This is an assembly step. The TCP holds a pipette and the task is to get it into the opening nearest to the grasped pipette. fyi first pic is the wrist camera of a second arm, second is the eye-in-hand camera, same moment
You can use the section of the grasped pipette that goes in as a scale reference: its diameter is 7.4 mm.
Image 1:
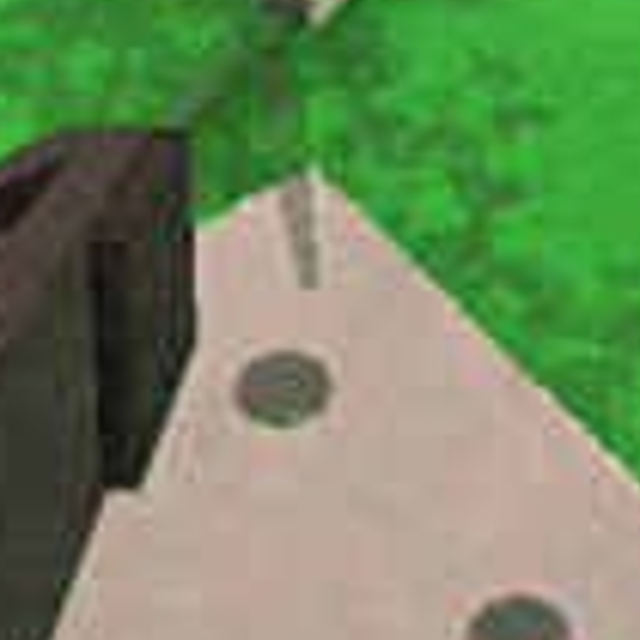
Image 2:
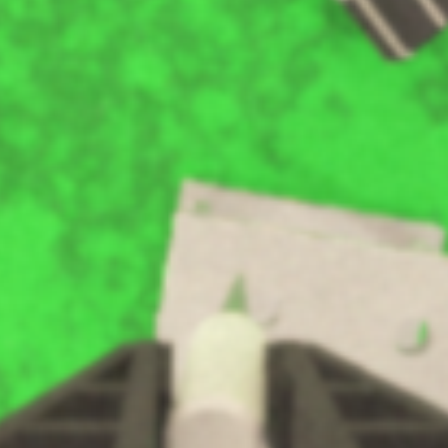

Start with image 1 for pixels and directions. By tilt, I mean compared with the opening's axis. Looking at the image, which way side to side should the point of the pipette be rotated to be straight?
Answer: Left
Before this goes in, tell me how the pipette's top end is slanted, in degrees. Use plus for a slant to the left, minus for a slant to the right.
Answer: +2°
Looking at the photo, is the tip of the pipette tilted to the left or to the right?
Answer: To the right.
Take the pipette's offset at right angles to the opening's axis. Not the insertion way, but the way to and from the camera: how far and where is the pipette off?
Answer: 8 mm too far from the camera
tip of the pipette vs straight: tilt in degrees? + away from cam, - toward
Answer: -3°
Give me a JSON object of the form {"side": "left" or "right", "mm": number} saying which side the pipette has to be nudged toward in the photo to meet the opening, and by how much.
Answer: {"side": "left", "mm": 3}
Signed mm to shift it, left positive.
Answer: 3 mm
